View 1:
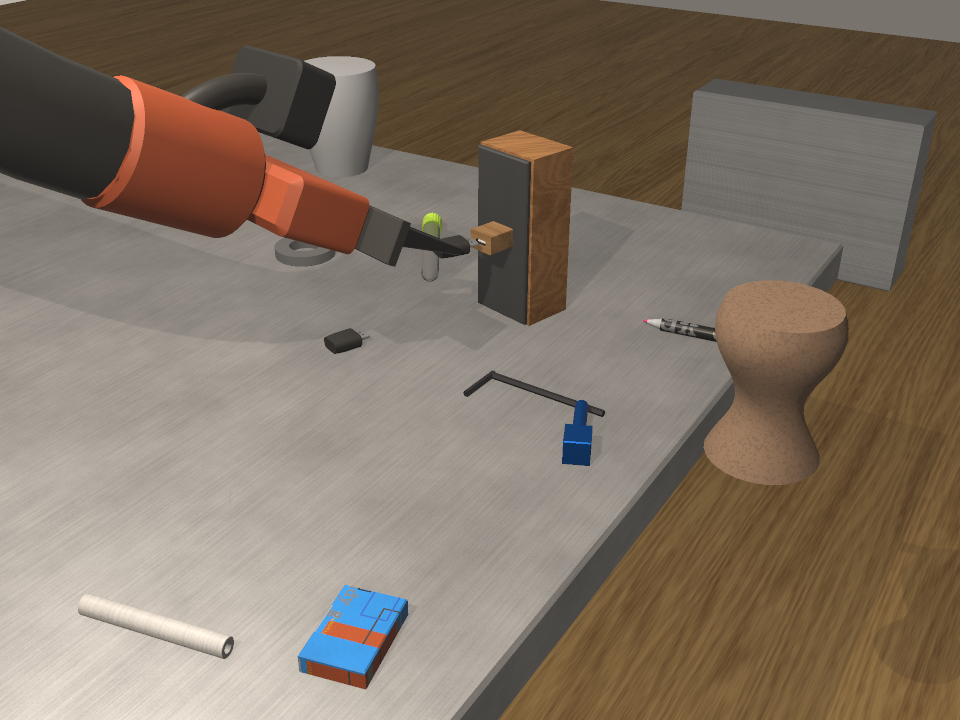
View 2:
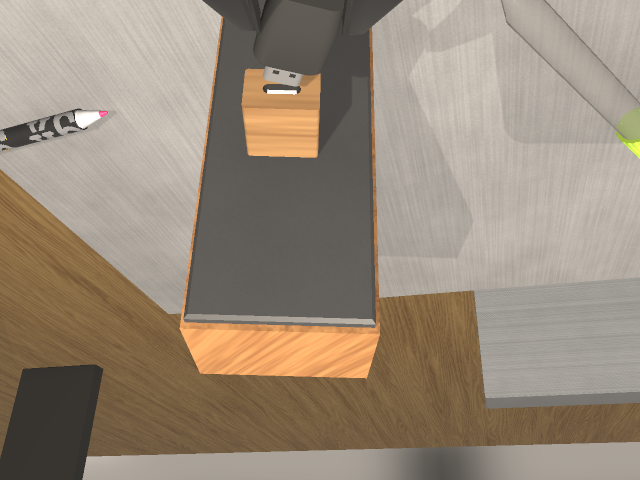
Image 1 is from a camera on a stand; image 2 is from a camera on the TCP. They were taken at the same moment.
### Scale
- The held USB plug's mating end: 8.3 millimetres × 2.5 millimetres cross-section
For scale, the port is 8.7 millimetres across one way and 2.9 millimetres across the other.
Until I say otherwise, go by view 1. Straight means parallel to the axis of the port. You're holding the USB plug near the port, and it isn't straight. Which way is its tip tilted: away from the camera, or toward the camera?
toward
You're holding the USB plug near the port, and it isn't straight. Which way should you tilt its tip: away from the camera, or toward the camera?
away
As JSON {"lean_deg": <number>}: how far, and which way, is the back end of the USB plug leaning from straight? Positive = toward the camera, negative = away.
{"lean_deg": -13}
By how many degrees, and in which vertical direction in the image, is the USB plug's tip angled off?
7° down
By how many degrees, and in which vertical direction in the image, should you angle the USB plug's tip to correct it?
7° up
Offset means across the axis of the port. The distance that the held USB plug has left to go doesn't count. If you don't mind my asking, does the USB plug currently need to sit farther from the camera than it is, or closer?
farther
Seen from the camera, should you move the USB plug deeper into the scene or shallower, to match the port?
Deeper
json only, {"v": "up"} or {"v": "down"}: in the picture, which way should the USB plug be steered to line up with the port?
{"v": "down"}
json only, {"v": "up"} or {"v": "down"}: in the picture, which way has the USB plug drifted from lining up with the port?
{"v": "up"}
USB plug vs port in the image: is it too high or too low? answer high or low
high
